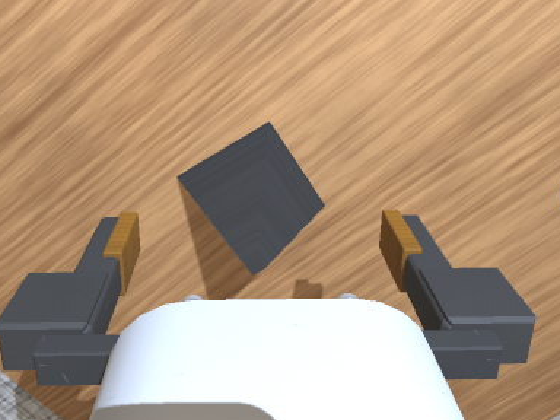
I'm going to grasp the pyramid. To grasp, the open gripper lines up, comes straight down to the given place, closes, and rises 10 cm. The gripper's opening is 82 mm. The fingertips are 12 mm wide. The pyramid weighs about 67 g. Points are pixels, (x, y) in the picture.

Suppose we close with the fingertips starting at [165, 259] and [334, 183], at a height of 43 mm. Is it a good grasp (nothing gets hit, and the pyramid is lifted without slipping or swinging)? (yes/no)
yes
